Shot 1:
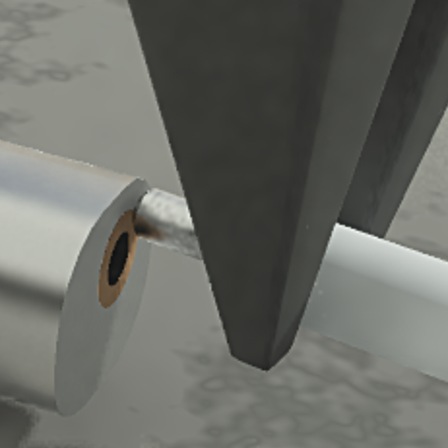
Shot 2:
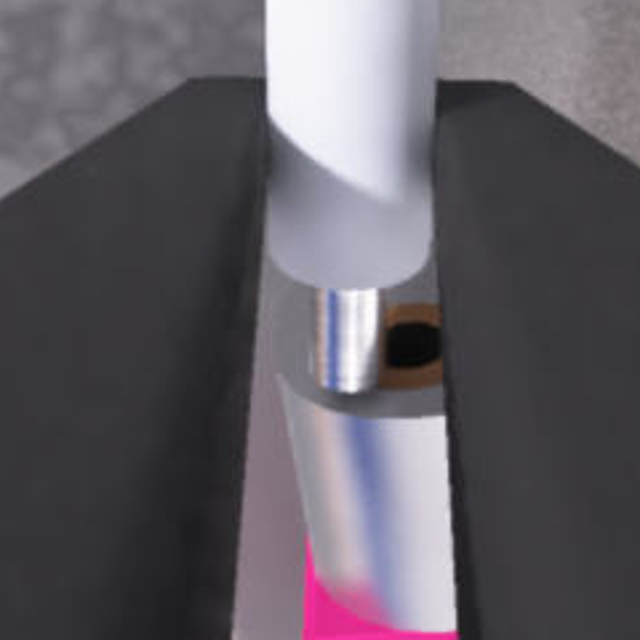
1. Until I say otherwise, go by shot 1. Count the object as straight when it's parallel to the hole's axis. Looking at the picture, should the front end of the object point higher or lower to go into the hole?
lower
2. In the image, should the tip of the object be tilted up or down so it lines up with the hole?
down
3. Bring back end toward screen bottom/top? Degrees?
Toward screen top, 4.3°
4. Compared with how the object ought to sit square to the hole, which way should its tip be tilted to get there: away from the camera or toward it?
Toward it
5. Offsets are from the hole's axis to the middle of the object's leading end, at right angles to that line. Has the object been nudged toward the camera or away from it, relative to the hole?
Away from it
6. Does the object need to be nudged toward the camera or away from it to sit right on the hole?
Toward it
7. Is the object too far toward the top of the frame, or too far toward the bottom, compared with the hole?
Too far toward the top
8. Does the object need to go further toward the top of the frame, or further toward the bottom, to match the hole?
Further toward the bottom
